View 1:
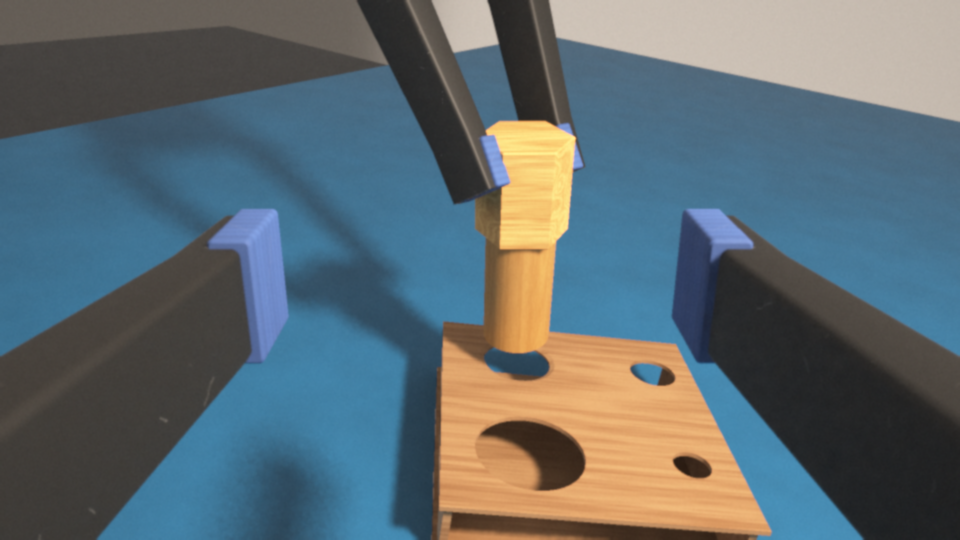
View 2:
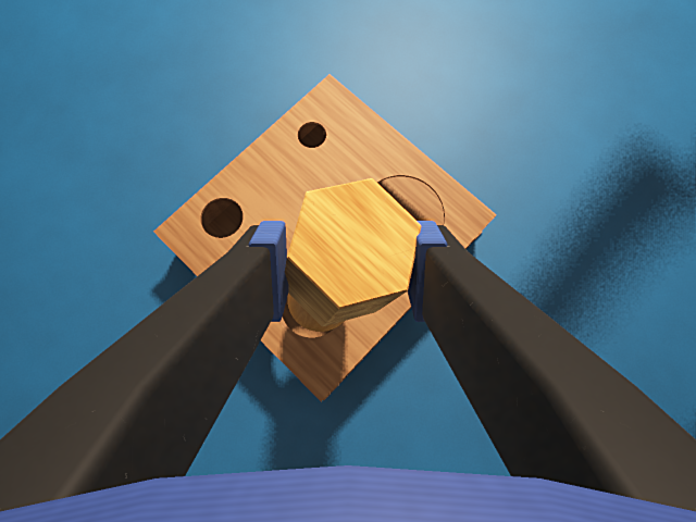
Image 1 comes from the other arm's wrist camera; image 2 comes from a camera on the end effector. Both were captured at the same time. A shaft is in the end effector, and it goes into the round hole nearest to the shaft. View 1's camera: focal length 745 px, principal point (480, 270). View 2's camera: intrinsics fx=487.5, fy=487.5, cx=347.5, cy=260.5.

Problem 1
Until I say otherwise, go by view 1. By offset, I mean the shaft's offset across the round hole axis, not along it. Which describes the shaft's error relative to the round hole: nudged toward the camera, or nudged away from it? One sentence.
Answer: It's nudged toward the camera.
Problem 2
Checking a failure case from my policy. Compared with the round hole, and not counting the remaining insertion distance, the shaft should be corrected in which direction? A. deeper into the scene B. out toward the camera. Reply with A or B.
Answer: A
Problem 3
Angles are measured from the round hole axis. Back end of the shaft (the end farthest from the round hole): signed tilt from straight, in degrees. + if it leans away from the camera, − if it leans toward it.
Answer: -7°
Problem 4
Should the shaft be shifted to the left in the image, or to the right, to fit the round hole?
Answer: It should be shifted to the right.
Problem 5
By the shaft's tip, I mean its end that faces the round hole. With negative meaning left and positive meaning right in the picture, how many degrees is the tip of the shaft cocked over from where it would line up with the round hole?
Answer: 6°
